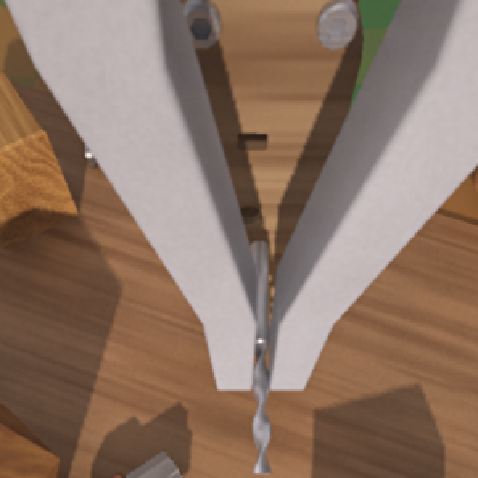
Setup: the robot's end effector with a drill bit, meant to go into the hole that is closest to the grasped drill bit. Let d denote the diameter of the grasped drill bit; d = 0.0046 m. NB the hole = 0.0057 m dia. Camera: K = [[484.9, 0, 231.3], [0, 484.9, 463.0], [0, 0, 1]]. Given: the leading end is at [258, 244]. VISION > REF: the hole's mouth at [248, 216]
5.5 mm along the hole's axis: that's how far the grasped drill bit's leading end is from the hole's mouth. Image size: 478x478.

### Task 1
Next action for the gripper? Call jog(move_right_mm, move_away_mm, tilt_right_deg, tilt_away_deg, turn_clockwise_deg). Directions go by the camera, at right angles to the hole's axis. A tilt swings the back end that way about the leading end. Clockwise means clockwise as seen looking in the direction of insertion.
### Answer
jog(-2.4, -3.1, 0, -9, 0)
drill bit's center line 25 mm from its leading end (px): [260, 343]
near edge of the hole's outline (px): [248, 207]
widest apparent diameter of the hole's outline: 24 px
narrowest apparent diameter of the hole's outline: 18 px
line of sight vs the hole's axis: 48°
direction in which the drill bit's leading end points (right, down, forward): [-0.01, -0.99, 0.10]
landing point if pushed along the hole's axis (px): [258, 225]
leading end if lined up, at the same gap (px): [248, 236]
